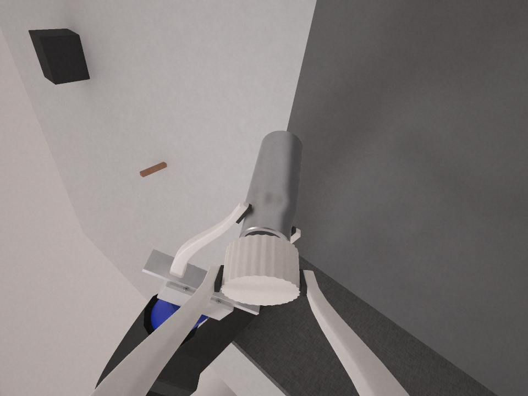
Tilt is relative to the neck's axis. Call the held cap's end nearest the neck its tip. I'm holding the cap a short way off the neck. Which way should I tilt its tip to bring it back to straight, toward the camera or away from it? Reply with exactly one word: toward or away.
away
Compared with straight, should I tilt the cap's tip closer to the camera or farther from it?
Farther from the camera.
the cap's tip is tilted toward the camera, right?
yes
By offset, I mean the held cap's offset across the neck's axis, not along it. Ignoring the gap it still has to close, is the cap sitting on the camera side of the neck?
Yes
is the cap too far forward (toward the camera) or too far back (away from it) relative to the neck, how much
too far forward, 26 mm
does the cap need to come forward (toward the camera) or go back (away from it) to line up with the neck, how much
back, 26 mm
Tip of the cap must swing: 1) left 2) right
2
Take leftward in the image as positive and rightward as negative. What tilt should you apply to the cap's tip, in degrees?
-7.0°
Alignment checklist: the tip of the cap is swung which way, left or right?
left
